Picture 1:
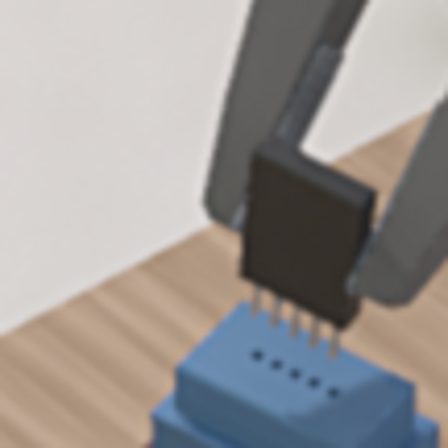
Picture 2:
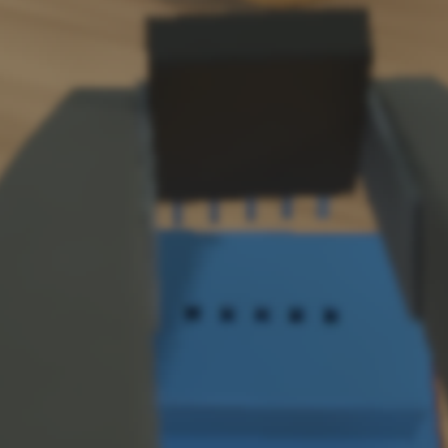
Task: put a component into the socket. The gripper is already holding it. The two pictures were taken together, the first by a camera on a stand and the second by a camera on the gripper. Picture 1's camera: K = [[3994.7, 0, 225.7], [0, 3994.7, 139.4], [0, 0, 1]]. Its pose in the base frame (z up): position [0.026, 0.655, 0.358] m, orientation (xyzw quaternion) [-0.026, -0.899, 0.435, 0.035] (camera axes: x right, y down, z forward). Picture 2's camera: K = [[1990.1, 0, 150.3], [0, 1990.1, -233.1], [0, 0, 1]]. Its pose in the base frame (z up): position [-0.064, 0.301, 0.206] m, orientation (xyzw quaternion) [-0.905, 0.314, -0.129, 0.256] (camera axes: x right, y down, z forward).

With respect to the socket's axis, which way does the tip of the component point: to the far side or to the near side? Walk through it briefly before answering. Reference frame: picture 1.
If it were straight, the component would be seen about 45° from end-on
It's seen about 43° from end-on
Its rear end leans 45 - 43 = 2° to the near side, so its tip points to the far side
Final answer: far side
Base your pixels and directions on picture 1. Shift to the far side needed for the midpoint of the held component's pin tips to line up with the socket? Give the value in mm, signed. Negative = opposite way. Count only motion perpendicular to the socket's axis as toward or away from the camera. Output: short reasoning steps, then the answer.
Picture 1: tip at (293, 335), socket at (295, 373)
Picture 2: tip at (250, 217), socket at (262, 313)
Let g be the gap along the axis, d the offset away from picture 1's camera, and s the offset to the right in picture 1
s ≈ -0.2 mm
In picture 1 it looks 4.1 mm out along the axis: 0.7 g + 0.71 d = 4.1
In picture 2 it looks 6.0 mm out along the axis: 0.39 g - 0.57 d - 0.72 s = 6.0
Solving: g = 9.6 mm, d = -3.7 mm
Final answer: +3.7
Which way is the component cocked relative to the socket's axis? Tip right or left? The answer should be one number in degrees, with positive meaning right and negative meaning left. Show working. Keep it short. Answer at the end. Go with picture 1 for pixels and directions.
Tip at (293, 335)
20 mm back along its center line: (310, 208)
If it were straight, that would be at (295, 200)
The difference has a component of 14.5 px right
At about 9.47 px/mm, that's 14.5 / 9.47 = 1.5 mm
Its rear end leans asin(1.5 / 20) = 4° that way, so its tip points left
Final answer: -4
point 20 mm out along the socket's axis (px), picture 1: (297, 242)
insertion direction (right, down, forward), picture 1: [0.00, 0.74, 0.67]
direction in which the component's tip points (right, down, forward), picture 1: [-0.07, 0.71, 0.70]
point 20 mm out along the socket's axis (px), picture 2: (298, 195)
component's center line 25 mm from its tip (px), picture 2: (258, 40)
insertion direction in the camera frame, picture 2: [-0.07, 0.61, 0.79]
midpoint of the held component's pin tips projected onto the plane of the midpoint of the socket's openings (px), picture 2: (236, 272)
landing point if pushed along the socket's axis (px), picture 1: (293, 397)
